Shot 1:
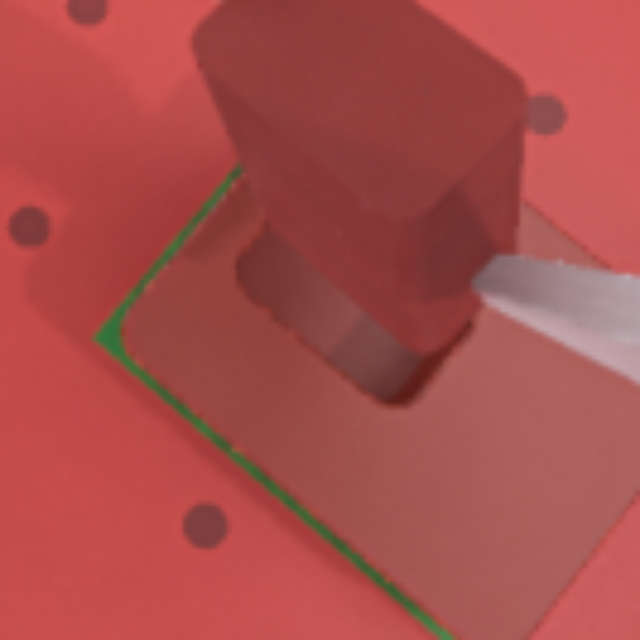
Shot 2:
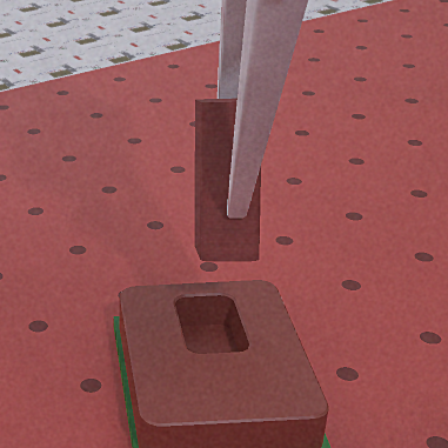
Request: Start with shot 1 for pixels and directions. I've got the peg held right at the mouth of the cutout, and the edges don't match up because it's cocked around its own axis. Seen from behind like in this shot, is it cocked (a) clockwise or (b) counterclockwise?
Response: a

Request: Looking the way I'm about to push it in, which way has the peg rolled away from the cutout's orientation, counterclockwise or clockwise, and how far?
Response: Clockwise, 5.7°.

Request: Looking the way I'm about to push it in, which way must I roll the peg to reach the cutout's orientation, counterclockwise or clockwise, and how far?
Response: Counterclockwise, 5.7°.

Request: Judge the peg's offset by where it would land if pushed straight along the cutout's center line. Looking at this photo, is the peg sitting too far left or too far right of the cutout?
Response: It's sitting too far left.

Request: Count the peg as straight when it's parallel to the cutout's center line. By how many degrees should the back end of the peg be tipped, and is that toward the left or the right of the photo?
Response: 14.6°, toward the right.

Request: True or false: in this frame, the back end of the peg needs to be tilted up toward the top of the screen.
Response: False

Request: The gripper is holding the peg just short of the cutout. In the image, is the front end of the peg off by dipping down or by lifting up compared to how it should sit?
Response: down

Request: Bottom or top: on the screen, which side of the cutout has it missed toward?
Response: top

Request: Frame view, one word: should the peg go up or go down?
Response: down

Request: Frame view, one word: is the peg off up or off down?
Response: up
